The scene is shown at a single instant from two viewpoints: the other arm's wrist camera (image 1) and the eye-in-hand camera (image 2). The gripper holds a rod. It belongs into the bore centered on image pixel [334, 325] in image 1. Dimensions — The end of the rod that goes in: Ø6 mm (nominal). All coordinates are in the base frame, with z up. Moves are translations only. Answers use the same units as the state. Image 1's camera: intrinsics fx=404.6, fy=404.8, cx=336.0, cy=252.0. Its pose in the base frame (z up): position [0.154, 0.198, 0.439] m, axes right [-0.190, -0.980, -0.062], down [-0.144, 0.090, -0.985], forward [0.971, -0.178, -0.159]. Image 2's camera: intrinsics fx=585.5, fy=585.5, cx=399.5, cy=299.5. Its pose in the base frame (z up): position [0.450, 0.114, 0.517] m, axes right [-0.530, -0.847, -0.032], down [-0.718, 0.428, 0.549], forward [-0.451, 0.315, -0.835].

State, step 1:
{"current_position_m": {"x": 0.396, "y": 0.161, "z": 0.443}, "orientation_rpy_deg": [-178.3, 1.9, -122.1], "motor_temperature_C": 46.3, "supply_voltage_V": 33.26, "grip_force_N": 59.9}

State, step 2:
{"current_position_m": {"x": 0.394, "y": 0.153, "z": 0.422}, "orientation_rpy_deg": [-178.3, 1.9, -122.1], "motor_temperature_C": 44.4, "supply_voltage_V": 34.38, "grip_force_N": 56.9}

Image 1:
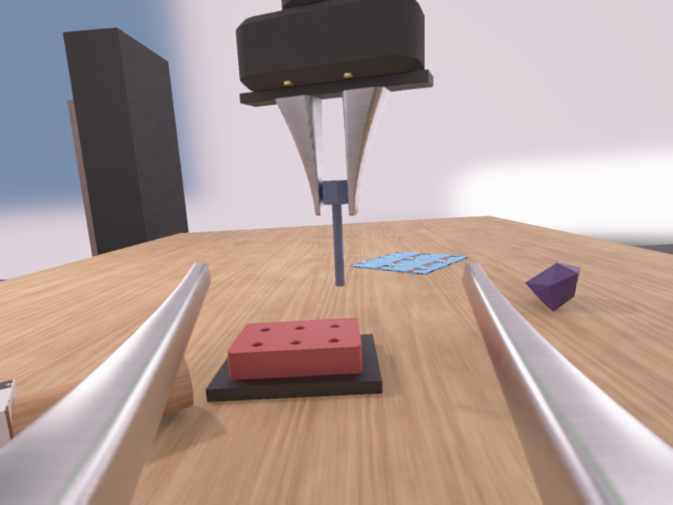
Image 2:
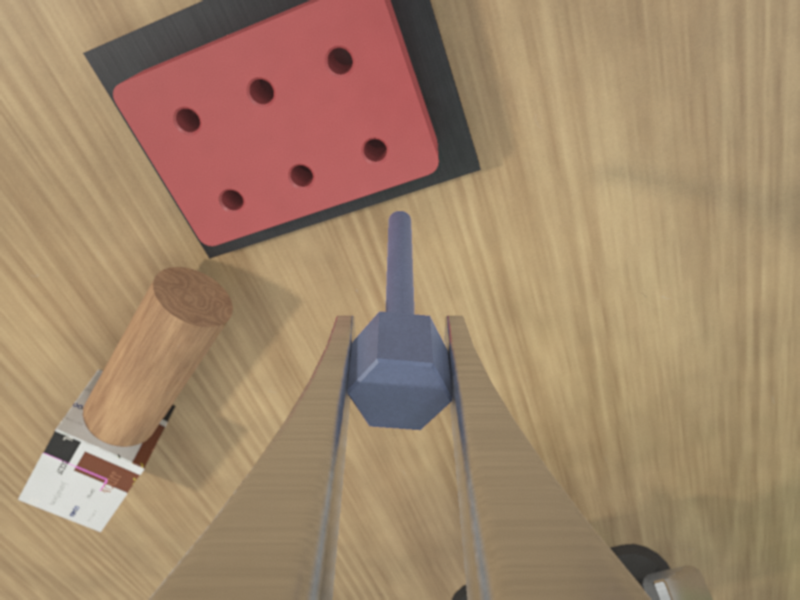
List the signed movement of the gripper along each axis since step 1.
{"x": -0.002, "y": -0.008, "z": -0.021}

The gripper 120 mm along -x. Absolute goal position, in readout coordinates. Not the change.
{"x": 0.274, "y": 0.153, "z": 0.422}
